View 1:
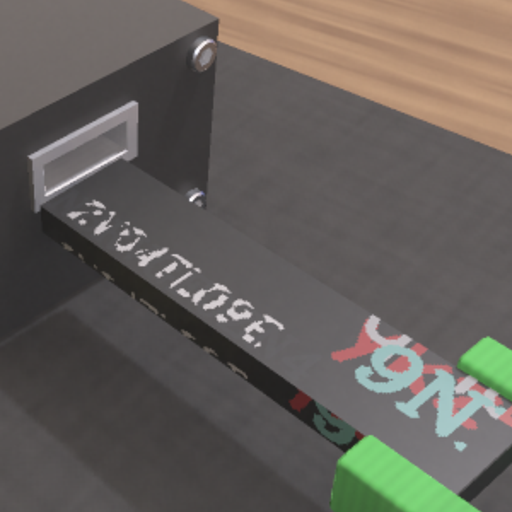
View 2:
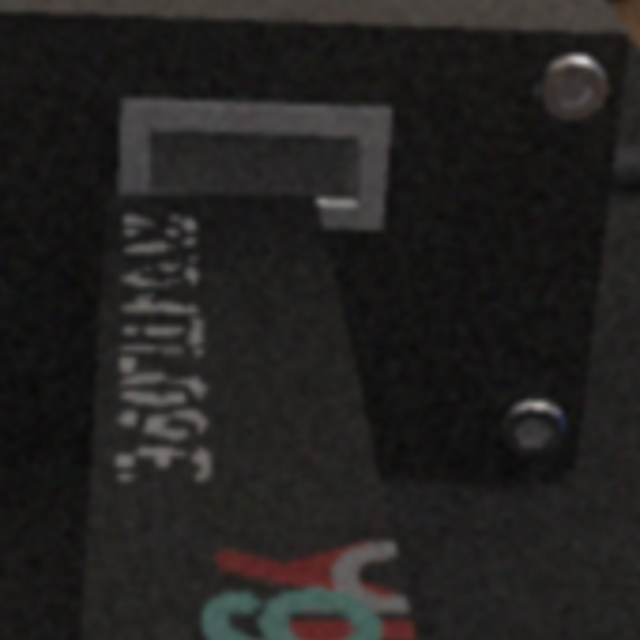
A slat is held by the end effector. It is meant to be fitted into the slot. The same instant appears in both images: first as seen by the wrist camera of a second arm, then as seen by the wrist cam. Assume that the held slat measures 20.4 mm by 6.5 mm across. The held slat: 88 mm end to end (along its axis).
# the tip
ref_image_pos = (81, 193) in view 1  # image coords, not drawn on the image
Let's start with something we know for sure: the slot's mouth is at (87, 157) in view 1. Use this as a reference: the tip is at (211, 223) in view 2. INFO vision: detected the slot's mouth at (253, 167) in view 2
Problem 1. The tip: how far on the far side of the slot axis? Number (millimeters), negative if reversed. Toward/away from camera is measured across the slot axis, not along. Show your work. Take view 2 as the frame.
View 2: tip at (211, 223), slot at (253, 167)
View 1: tip at (81, 193), slot at (87, 157)
Let g be the gap along the axis, d the offset away from view 2's camera, and s the offset to the right in view 2
s ≈ -4.7 mm
In view 2 it looks 4.9 mm out along the axis: 0.38 g + 0.92 d + 0.03 s = 4.9
In view 1 it looks 2.8 mm out along the axis: 0.79 g + 0.51 d + 0.33 s = 2.8
Solving: g = 2.7 mm, d = 4.4 mm
=> 4.4
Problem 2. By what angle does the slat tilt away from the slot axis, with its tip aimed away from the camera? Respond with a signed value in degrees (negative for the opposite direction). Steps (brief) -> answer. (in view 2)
If it were straight, the slat would be seen about 24° from end-on
It's seen about 24° from end-on
Its rear end leans 24 - 24 = 0°
=> 0
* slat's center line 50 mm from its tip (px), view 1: (285, 331)
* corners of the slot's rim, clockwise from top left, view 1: (44, 165), (127, 121), (126, 150), (46, 195)
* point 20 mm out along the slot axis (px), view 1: (161, 205)
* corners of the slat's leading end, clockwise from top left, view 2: (107, 192), (316, 193), (314, 254), (106, 253)
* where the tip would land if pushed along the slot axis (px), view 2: (210, 212)
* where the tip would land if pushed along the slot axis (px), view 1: (71, 187)
